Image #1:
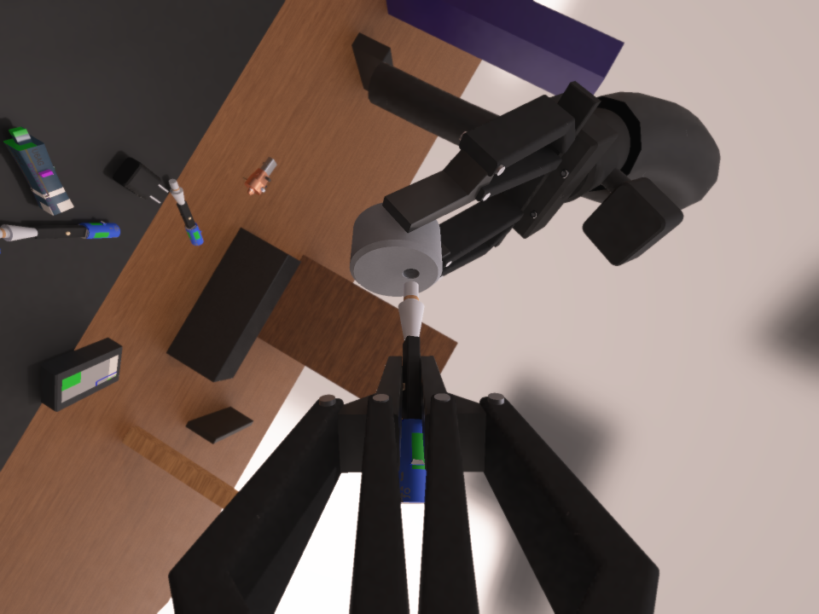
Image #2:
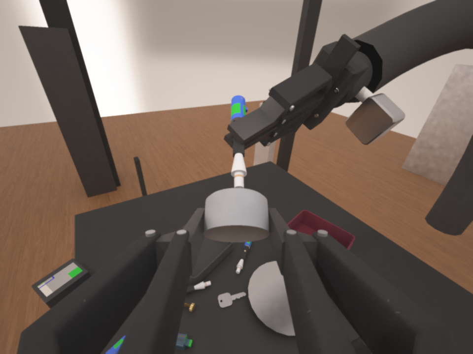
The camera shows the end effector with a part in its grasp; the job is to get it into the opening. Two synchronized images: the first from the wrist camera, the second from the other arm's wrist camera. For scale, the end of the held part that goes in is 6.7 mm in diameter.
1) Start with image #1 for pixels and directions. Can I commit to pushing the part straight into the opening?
Yes. It's lined up and straight, so guide it straight in.
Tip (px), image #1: (411, 285)
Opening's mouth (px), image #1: (410, 273)
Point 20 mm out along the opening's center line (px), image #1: (411, 311)
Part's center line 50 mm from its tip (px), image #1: (411, 392)
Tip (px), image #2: (239, 188)
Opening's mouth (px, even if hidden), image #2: (239, 196)
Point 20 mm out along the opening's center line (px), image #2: (238, 171)
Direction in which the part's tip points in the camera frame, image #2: [0.00, 0.87, -0.50]
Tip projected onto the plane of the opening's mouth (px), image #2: (239, 196)
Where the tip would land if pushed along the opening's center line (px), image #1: (411, 273)
